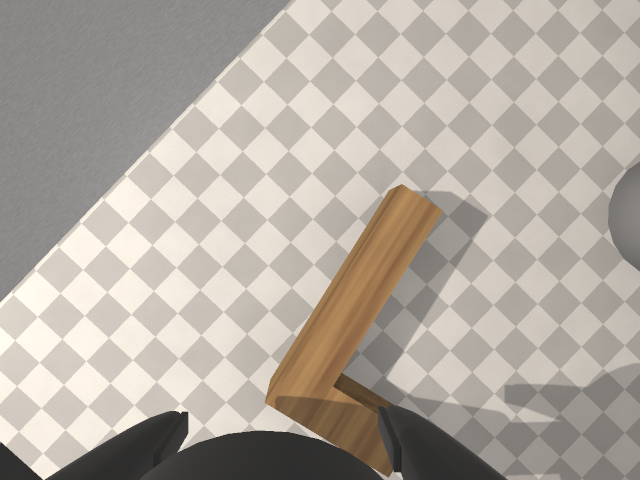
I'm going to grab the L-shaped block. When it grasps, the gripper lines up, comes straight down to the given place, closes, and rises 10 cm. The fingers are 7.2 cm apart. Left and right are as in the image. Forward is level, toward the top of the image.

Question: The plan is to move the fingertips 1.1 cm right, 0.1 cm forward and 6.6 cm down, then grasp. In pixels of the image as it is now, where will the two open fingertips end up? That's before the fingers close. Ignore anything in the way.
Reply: (244, 362) and (377, 359)

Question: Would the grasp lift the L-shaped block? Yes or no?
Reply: Yes
